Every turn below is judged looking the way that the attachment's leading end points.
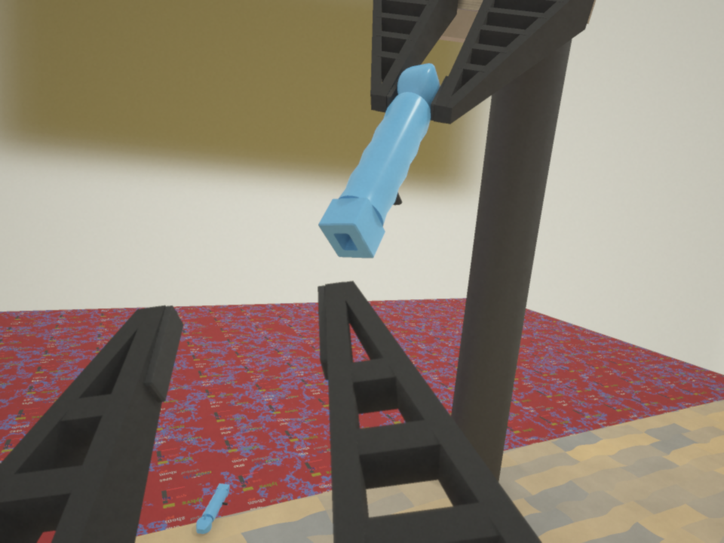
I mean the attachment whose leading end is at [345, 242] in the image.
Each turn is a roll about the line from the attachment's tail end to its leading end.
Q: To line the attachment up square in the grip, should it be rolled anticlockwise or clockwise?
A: anticlockwise
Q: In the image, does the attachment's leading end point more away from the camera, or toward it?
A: toward
